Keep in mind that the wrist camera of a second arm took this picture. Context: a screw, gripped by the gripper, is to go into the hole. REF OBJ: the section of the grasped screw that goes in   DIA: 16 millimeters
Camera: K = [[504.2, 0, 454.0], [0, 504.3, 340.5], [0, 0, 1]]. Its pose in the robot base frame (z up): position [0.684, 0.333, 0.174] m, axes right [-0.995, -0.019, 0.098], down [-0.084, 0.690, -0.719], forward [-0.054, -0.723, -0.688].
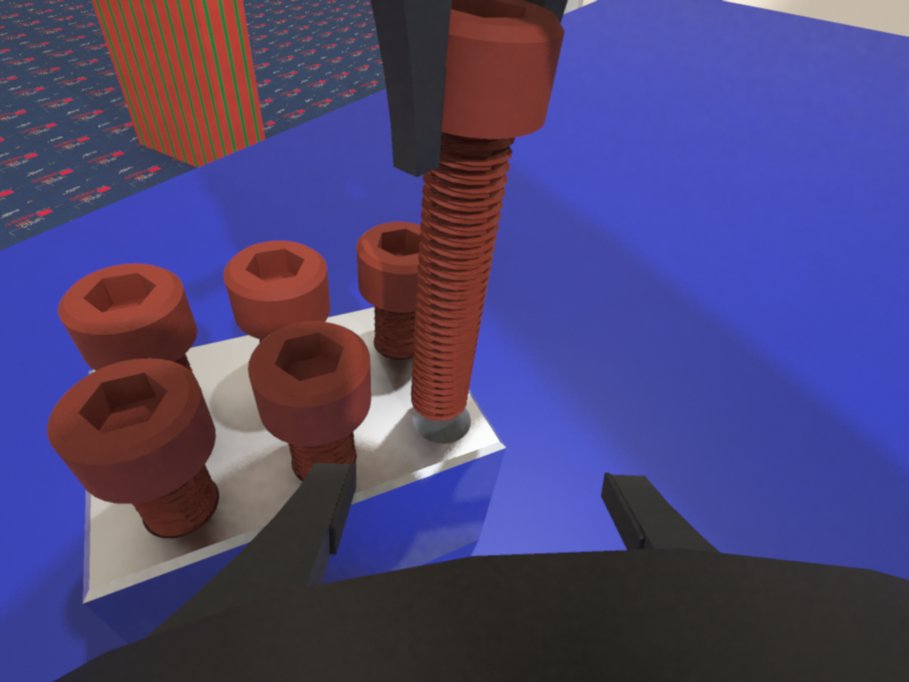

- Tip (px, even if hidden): [438, 399]
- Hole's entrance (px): [442, 419]
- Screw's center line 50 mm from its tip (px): [456, 245]
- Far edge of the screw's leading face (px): [441, 380]
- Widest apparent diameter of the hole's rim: 58 px
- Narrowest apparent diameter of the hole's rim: 46 px
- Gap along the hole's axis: 7 mm
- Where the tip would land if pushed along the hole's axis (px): [436, 415]
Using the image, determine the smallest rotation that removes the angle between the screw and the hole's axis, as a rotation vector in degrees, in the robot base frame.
[0, 0, 0]
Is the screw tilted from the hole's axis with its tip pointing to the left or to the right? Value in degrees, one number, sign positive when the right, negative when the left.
0
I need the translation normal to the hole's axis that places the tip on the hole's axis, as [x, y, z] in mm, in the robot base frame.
[-1.6, 1.1, 0.0]
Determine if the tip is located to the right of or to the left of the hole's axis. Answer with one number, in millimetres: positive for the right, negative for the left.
-2
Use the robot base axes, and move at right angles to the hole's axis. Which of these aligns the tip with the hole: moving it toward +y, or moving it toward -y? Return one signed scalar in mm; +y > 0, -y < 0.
1
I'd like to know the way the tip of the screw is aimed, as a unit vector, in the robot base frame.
[0.00, 0.00, -1.00]
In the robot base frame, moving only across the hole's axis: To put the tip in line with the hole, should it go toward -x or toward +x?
-x
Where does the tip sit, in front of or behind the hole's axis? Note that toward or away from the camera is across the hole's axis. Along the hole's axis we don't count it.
Behind
